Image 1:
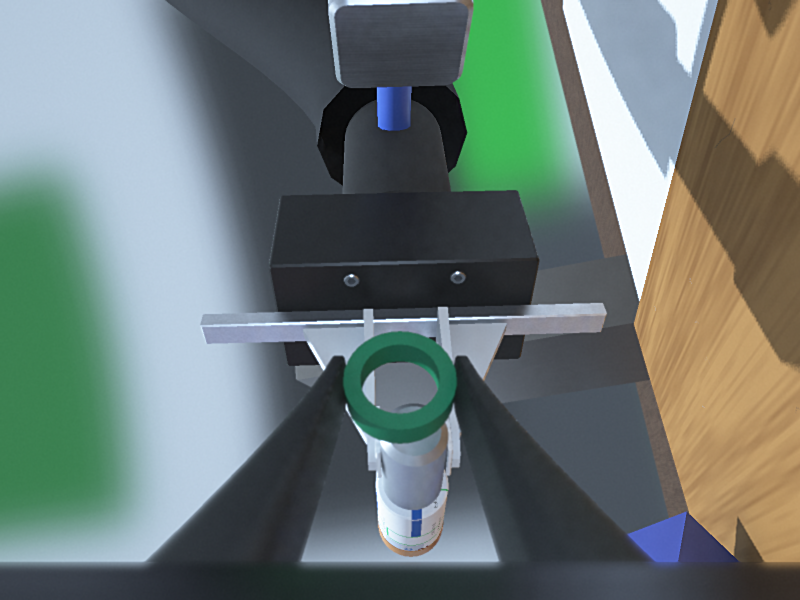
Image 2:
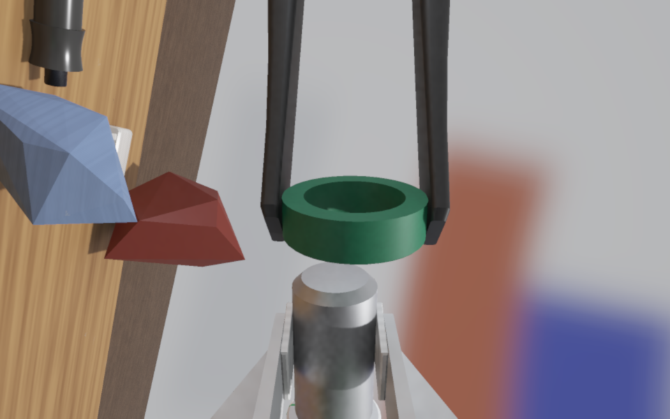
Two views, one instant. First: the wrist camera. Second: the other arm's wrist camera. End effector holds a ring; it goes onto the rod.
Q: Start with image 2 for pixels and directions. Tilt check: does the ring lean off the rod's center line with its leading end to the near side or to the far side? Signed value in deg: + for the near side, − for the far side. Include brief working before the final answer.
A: Leading end at (353, 234)
10 mm back along its center line: (354, 184)
If it were straight, that would be at (354, 184)
The difference has a component of 0.0 px to the near side
At about 1.56 px/mm, that's 0.0 / 1.56 = 0.0 mm
Its rear end leans asin(0.0 / 10) = 0° that way
Answer: 0

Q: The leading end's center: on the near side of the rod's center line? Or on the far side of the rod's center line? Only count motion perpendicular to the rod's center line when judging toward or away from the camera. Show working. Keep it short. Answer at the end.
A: Image 2: leading end at (353, 234), rod at (334, 276)
Image 1: leading end at (400, 393), rod at (414, 430)
Let g be the gap along the axis, d the offset away from image 2's camera, and s the offset to the right in image 2
s ≈ 3.7 mm
In image 2 it looks 8.1 mm out along the axis: 0.89 g + 0.46 d - 0.01 s = 8.1
In image 1 it looks 8.8 mm out along the axis: 0.44 g - 0.9 d - 0.06 s = 8.8
Solving: g = 11.4 mm, d = -4.4 mm
Answer: Near side

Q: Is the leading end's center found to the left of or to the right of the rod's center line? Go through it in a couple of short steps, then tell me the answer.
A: Leading end at (353, 234), rod at (334, 276)
Gap along the axis ≈ 11.5 mm
Pushed straight on, it lands at (352, 287)
Its miss has a component of 17.9 px right
Scale that way ≈ 4.87 px/mm
Offset = 17.9 / 4.87 = 3.7 mm
Answer: Right

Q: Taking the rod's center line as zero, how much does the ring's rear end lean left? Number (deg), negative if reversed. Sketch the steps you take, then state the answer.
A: Leading end at (353, 234)
10 mm back along its center line: (354, 184)
If it were straight, that would be at (354, 184)
The difference has a component of 0.0 px right
At about 5.36 px/mm, that's 0.0 / 5.36 = 0.0 mm
Its rear end leans asin(0.0 / 10) = 0° that way
Answer: 0
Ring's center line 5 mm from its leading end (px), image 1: (400, 383)
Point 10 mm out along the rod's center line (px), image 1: (415, 412)
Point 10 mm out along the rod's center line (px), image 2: (335, 232)
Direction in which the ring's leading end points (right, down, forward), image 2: [0.00, 0.94, 0.34]
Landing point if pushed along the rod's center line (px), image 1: (400, 415)
